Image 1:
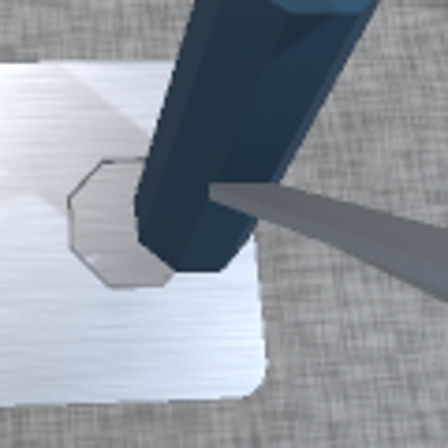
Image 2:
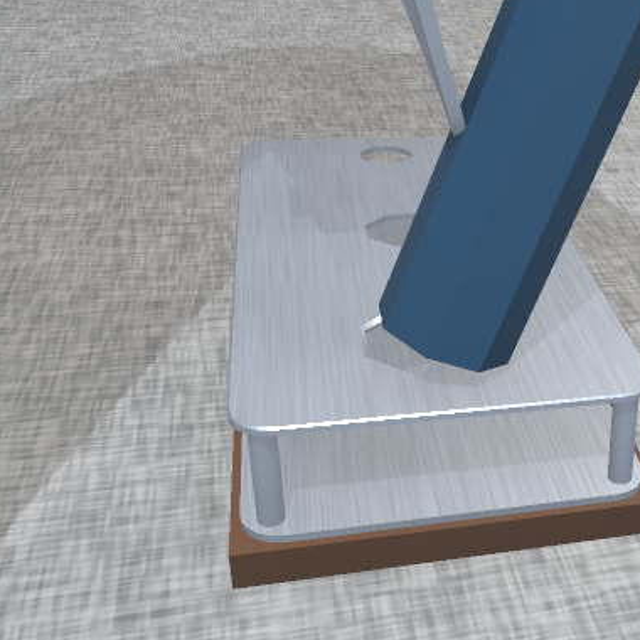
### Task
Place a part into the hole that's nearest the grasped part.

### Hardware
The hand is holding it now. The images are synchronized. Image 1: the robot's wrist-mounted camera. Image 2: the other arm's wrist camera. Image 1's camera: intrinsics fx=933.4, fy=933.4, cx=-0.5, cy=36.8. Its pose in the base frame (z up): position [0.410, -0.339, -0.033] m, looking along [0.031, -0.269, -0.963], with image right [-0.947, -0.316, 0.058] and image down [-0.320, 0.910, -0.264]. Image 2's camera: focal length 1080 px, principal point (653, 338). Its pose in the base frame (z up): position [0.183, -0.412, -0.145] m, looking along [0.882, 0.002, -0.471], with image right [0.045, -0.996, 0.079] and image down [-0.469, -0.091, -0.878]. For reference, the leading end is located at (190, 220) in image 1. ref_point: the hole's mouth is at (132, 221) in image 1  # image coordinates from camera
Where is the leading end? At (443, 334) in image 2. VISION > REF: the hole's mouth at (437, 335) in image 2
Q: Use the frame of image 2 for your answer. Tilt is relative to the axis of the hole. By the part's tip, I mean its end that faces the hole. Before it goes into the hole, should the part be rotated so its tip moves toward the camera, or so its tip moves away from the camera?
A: It should be rotated so its tip moves away from the camera.
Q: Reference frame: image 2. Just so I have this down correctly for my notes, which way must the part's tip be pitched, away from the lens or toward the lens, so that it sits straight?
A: Away
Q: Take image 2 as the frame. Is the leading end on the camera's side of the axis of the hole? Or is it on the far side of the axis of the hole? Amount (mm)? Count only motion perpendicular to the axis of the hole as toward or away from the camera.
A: Camera's side, 11.8 mm
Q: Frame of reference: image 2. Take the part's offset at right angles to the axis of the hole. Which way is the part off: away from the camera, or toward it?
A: toward
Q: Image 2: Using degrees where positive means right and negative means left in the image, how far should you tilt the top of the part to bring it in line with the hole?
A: -22°
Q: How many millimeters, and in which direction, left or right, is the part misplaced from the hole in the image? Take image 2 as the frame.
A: 1.1 mm, right
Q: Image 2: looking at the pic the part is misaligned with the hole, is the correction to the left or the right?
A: to the left
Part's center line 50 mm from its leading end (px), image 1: (242, 95)
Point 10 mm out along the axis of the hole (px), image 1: (141, 218)
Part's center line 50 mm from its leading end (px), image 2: (549, 92)
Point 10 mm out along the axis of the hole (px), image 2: (437, 291)
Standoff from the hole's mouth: 6.7 mm
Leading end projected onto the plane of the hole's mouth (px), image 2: (443, 364)
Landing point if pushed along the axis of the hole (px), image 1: (182, 222)
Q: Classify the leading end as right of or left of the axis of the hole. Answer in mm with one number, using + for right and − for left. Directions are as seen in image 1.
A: +11.8
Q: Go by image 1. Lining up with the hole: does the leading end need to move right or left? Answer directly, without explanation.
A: Left
